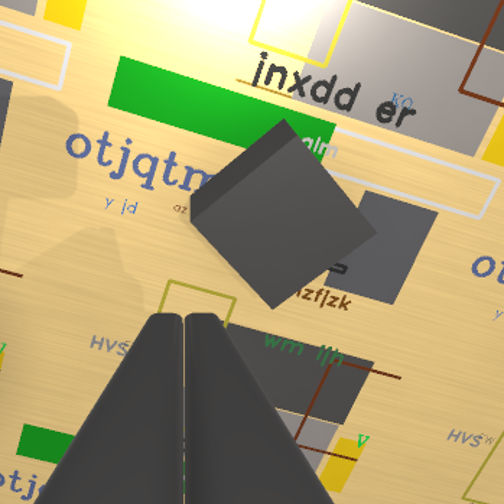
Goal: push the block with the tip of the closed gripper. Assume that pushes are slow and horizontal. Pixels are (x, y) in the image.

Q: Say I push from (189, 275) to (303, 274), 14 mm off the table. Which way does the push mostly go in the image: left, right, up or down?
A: right

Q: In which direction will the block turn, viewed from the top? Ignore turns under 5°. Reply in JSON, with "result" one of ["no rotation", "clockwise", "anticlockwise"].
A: {"result": "anticlockwise"}
